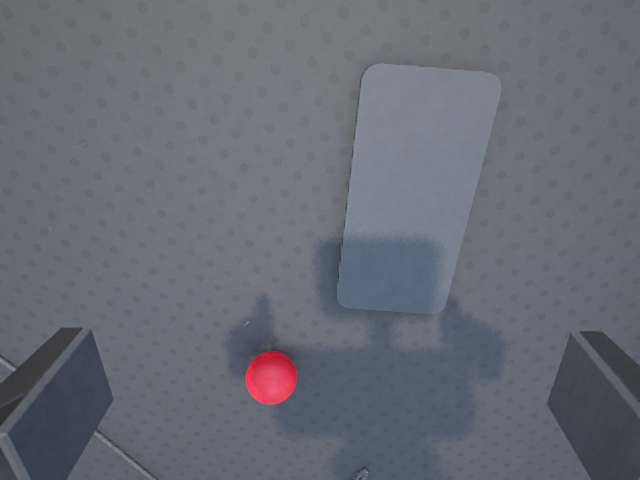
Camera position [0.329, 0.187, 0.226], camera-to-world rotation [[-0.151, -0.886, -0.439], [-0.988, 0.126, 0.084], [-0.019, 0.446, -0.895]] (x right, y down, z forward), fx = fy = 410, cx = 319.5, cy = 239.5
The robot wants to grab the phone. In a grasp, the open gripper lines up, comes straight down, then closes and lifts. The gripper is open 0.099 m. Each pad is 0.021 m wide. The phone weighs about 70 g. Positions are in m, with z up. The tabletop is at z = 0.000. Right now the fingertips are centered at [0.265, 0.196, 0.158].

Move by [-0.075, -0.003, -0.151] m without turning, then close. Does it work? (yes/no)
no

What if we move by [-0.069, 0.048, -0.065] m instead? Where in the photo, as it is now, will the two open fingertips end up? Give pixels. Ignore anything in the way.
[131, 388] and [354, 390]

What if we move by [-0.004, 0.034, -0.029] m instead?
[49, 314] and [385, 316]
